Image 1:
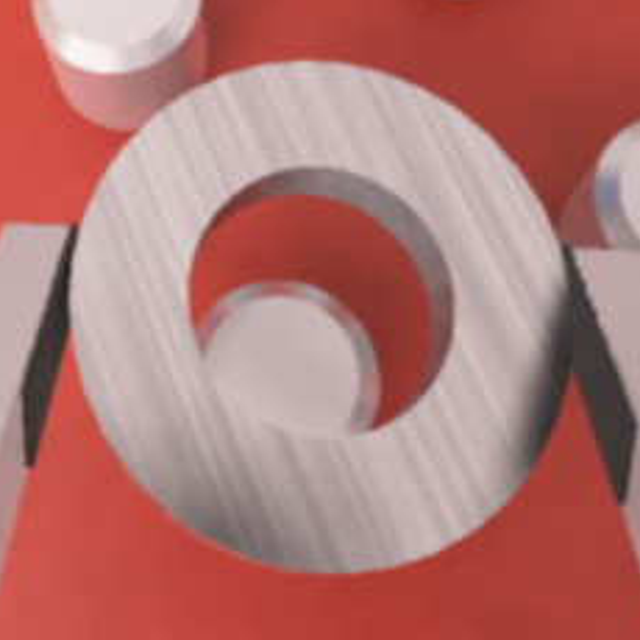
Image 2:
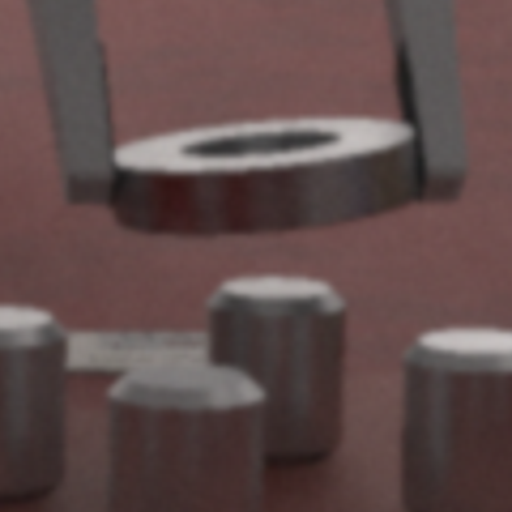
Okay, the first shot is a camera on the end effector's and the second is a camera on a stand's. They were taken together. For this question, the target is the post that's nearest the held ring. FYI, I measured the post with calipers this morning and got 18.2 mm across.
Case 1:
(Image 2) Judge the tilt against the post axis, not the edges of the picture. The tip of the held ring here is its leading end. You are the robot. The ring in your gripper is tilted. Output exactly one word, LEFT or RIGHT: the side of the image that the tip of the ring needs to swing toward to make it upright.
LEFT
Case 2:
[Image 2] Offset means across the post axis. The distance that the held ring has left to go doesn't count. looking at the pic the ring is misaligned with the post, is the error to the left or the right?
to the left
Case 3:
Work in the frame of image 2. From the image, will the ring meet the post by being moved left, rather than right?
No
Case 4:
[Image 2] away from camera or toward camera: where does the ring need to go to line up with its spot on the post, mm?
away from camera, 3 mm
